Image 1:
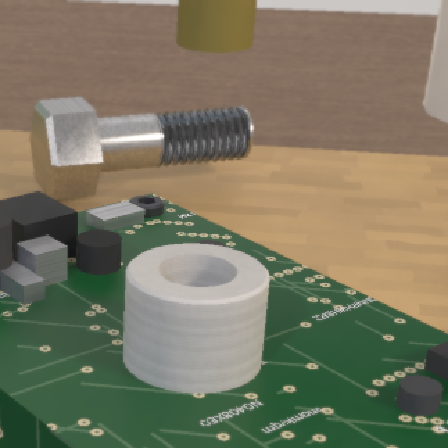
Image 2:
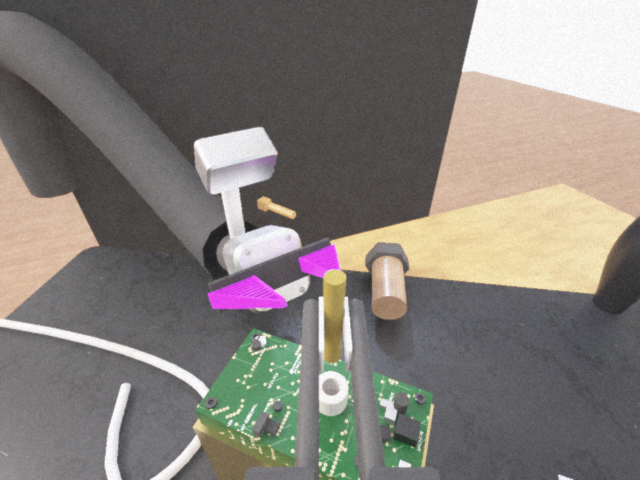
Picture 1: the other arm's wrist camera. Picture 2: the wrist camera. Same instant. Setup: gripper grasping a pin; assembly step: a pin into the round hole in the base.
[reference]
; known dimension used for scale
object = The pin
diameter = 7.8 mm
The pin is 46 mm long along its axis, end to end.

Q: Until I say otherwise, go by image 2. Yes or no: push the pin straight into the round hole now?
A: Yes. It's lined up and straight, so guide it straight in.
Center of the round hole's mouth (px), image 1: (197, 270)
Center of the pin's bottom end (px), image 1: (214, 43)
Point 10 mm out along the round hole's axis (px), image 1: (203, 185)
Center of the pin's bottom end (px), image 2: (332, 355)
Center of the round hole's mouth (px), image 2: (331, 386)
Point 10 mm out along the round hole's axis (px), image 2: (331, 375)
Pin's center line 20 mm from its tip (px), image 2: (333, 325)
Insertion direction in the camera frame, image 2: [0.00, 0.80, 0.60]
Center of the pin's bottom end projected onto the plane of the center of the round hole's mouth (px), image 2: (330, 387)
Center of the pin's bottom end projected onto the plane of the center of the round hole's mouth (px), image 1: (199, 270)
